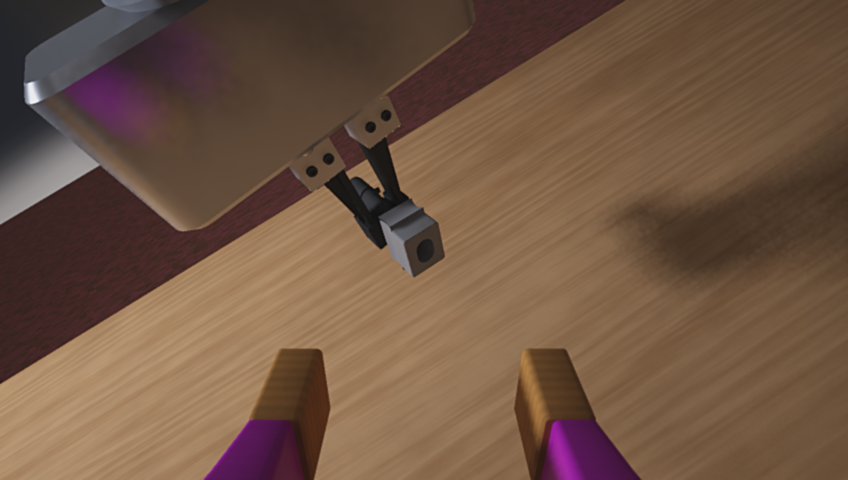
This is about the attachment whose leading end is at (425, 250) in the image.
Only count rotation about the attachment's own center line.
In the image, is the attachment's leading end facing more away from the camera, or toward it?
toward
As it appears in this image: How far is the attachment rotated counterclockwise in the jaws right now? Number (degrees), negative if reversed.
-11
